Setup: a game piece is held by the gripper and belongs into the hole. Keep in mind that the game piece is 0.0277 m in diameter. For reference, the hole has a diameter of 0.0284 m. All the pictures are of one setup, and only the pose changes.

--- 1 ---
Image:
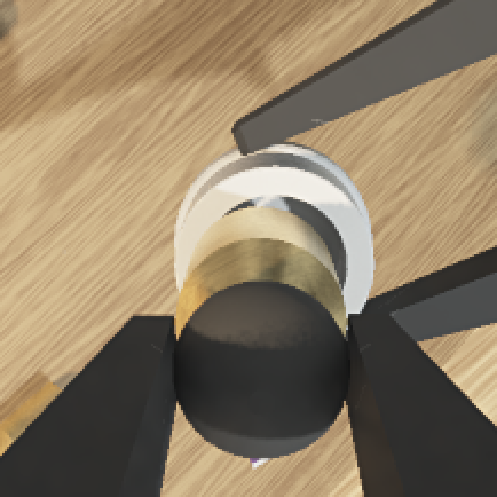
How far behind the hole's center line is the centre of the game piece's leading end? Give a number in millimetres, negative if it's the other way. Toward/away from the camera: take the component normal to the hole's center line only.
0.9
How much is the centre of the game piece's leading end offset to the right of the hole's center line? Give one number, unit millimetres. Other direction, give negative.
-2.7
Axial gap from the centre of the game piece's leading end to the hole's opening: 4.3 mm

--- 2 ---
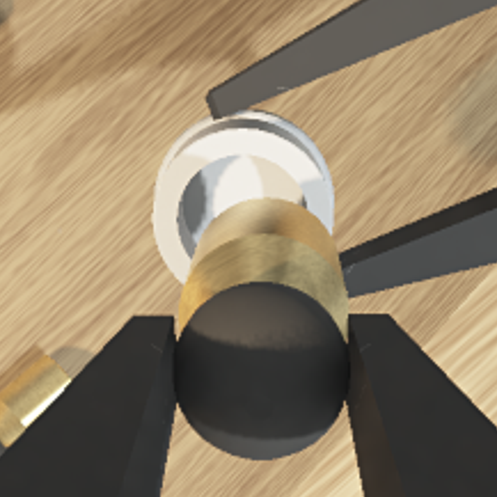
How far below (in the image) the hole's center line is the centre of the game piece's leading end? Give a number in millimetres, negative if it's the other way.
3.0
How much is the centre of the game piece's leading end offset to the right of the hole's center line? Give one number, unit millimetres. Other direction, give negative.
4.9
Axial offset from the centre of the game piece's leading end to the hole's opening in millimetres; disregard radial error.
Can't tell exactly when looking along the axis: roughly 9 to 31 mm. A look from the side would settle it.
